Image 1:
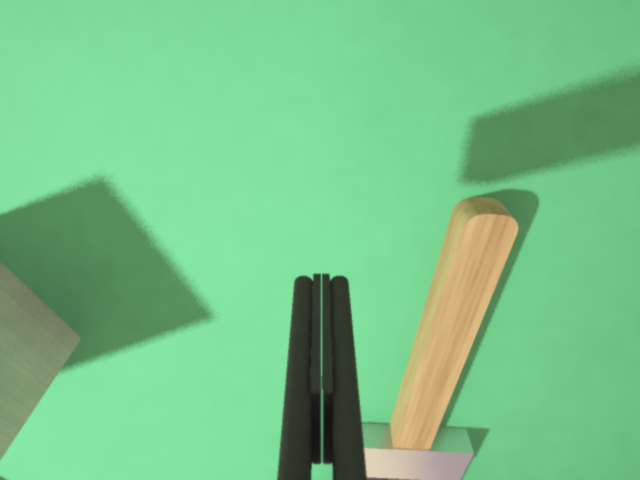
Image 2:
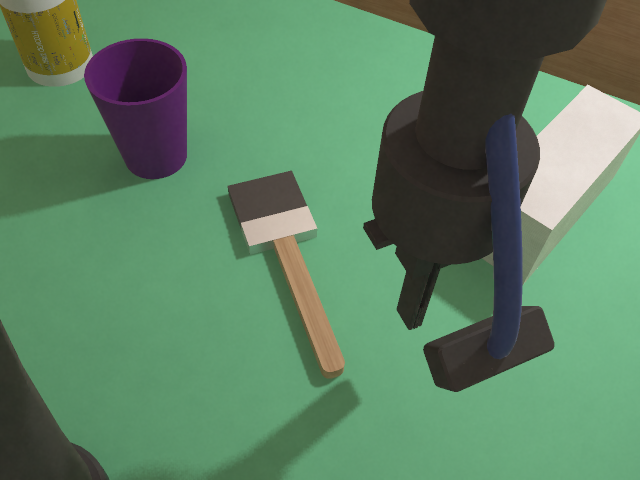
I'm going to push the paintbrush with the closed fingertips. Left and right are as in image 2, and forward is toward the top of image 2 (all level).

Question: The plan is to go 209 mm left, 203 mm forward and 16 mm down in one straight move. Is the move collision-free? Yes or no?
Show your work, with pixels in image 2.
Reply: Path of the gripper's tip: (408, 317) to (159, 125)
Height above the table: 56 mm to 40 mm
After 247 mm, a finger hits the cup at (172, 90).
Answer: No
